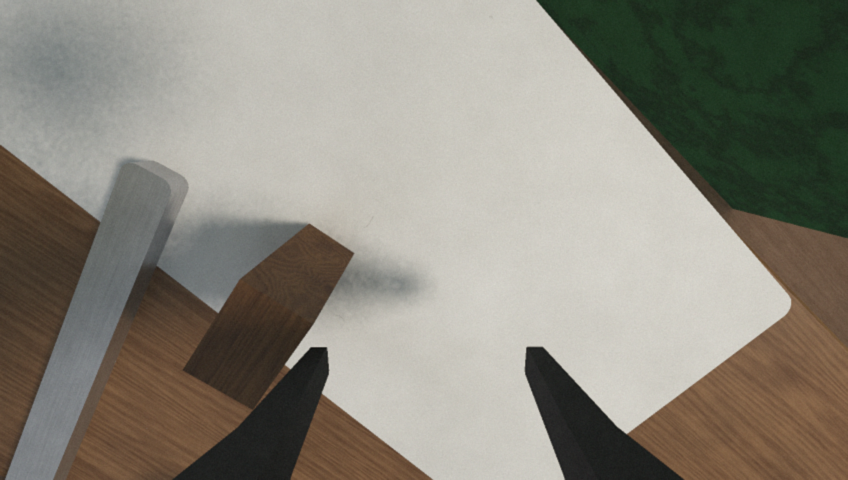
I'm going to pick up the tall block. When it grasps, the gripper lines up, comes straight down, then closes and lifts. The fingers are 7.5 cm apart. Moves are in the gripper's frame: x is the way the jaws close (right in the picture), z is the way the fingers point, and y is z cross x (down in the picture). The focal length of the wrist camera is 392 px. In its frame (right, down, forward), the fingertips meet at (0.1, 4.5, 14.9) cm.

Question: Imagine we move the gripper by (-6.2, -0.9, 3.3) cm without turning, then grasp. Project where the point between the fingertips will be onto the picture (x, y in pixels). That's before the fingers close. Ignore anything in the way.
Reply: (289, 301)

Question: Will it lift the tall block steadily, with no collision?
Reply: Yes

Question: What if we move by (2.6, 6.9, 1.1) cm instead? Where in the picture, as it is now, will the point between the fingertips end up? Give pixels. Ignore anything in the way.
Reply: (485, 479)

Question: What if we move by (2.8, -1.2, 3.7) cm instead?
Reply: (487, 291)

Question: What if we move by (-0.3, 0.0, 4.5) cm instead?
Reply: (420, 307)

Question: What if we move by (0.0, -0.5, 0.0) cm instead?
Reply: (426, 347)

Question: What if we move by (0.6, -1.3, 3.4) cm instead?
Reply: (440, 292)

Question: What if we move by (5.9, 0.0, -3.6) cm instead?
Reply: (629, 428)

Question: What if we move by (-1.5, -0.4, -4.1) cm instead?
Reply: (374, 428)

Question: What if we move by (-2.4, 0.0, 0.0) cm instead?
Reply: (364, 359)
